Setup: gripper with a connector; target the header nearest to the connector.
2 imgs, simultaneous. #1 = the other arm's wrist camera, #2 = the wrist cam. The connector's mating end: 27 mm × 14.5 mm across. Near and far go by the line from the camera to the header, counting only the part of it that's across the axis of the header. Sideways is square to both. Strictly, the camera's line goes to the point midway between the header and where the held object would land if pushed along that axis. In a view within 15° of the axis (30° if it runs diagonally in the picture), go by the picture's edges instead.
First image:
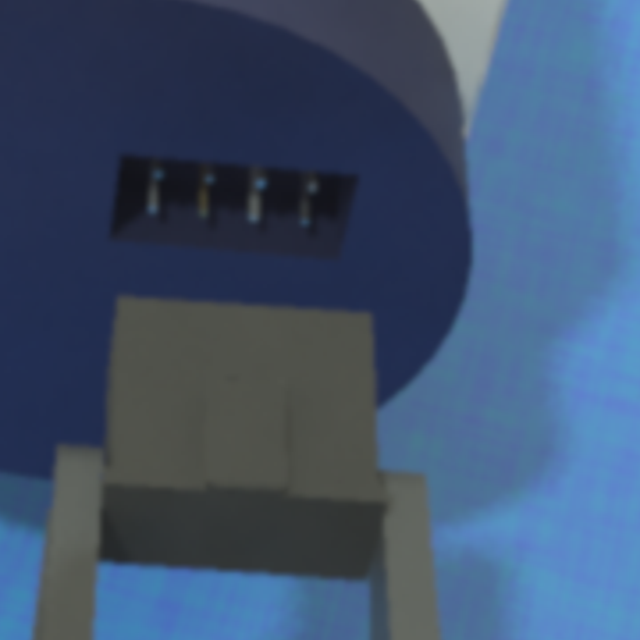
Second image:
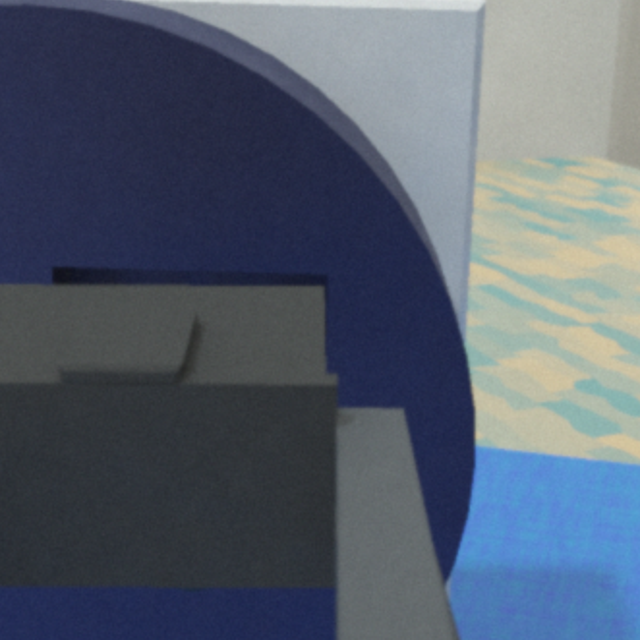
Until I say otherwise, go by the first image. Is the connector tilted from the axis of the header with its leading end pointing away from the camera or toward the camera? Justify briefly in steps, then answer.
Leading end at (236, 344)
20 mm back along its center line: (237, 498)
If it were straight, that would be at (235, 495)
The difference has a component of 3.3 px away from the camera
At about 5.64 px/mm, that's 3.3 / 5.64 = 0.6 mm
Its back end leans asin(0.6 / 20) = 2° that way, so its leading end points toward the camera
So: Toward

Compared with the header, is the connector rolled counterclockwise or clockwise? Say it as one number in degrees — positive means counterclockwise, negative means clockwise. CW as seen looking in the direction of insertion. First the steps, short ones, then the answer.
Across its leading end, its midline runs from (112, 336) to (361, 352)
Matched to the header, that would run from (112, 334) to (360, 354)
So it's rolled about 1° counterclockwise
So: 1

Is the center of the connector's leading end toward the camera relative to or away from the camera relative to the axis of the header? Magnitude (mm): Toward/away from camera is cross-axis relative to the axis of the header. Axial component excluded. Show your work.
The first image: leading end at (236, 344), header at (231, 208)
The second image: leading end at (162, 367), header at (190, 342)
Let g be the gap along the axis, d the offset away from the first image's camera, and s the offset to the right in the first image
s ≈ 0.7 mm
In the first image it looks 14.8 mm out along the axis: 0.74 g + 0.67 d = 14.8
In the second image it looks 2.7 mm out along the axis: 0.31 g + 0.86 d - 0.4 s = 2.7
Solving: g = 25.0 mm, d = -5.6 mm
So: Toward, 5.6 mm

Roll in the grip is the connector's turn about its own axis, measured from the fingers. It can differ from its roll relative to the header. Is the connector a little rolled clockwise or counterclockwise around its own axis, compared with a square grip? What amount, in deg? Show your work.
Across its leading end, its midline runs from (112, 336) to (361, 352)
Square in the fingers, that would run from (112, 336) to (361, 352)
So it's rolled about 0°
So: 0°

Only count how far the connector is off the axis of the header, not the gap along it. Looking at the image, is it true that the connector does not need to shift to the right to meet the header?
Yes

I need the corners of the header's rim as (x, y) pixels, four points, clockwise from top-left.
(120, 154), (360, 175), (339, 260), (108, 240)

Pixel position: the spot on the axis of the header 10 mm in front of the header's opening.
(231, 273)

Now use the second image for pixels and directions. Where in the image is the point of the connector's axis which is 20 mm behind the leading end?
(132, 462)

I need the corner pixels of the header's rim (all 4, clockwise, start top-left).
(52, 266), (328, 274), (324, 415), (56, 408)

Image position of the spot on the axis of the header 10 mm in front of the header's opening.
(180, 373)

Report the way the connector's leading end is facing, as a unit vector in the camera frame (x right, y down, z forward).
[-0.02, -0.33, 0.94]

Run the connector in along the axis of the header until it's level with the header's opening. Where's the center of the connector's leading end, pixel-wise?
(191, 292)

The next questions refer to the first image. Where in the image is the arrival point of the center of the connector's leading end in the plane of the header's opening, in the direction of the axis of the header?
(238, 177)
